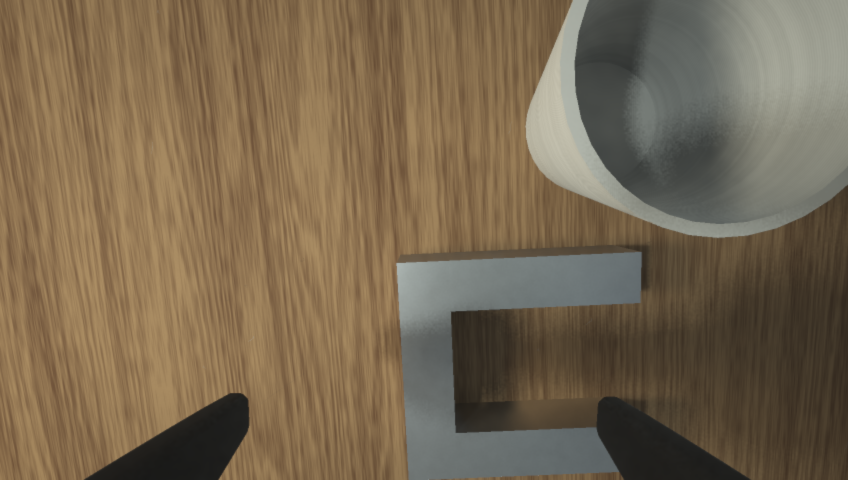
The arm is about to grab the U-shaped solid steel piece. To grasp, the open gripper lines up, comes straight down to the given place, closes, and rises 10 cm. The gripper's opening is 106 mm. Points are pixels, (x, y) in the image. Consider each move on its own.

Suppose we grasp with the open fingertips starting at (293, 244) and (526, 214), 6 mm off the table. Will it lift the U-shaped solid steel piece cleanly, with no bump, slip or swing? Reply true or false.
false

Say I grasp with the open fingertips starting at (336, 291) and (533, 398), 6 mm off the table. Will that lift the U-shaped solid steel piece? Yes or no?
No

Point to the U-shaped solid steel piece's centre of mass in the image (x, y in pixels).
(495, 359)
